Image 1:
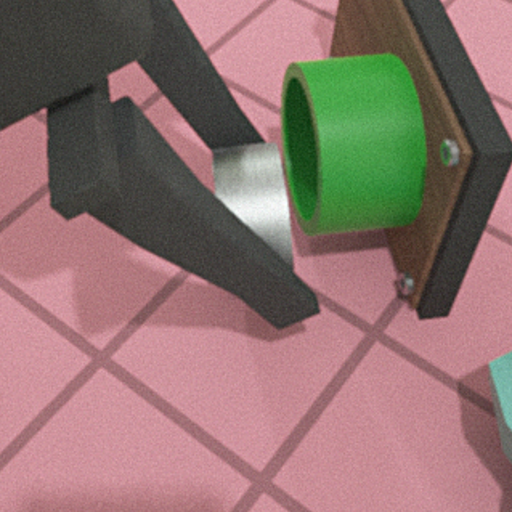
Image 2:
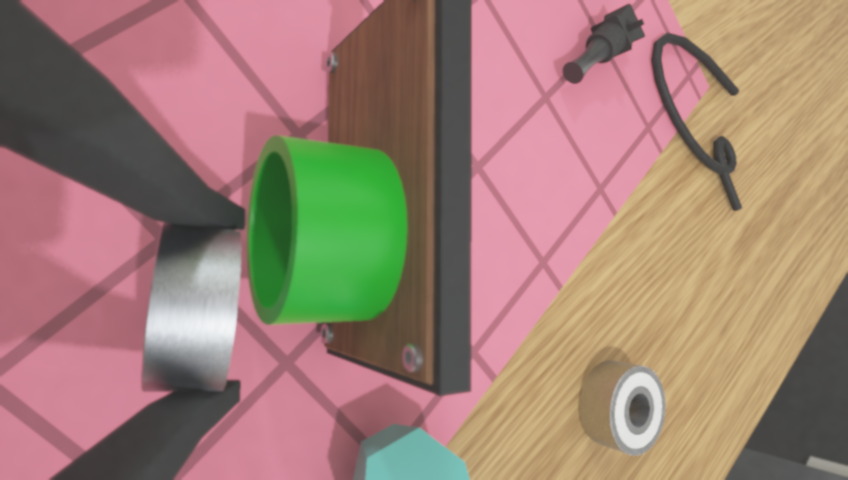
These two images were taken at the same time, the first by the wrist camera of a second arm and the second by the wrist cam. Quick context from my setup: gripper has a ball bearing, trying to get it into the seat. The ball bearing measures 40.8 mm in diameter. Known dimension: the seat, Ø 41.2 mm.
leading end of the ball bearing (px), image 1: (284, 216)
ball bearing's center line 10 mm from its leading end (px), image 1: (248, 221)
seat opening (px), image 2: (268, 229)
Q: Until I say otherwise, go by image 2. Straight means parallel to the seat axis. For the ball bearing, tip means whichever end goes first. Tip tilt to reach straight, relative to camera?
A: 7.4° away from the camera.
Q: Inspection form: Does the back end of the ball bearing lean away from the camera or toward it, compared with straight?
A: The back end leans 7.4° away from the camera.
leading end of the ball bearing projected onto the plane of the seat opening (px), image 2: (262, 307)
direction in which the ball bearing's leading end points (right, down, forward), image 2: [0.90, 0.11, 0.41]
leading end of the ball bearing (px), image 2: (230, 308)
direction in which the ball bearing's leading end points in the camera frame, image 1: [0.99, -0.12, -0.03]
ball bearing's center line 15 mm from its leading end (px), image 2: (165, 305)
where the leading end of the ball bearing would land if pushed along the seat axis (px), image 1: (314, 213)
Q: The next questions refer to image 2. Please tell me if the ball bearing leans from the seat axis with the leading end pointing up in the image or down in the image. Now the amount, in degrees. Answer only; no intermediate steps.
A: down, 4.4 deg
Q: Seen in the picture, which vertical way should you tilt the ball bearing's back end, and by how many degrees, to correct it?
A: Down, 4.4°
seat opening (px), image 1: (299, 148)
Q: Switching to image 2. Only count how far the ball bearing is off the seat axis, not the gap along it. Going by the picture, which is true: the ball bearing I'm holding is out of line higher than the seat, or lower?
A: lower
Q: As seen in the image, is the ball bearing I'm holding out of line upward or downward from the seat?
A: downward
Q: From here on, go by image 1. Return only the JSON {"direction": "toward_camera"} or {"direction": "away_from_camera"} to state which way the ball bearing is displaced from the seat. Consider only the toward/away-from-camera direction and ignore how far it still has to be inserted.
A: {"direction": "toward_camera"}
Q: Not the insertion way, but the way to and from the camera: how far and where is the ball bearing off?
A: 10 mm too close to the camera
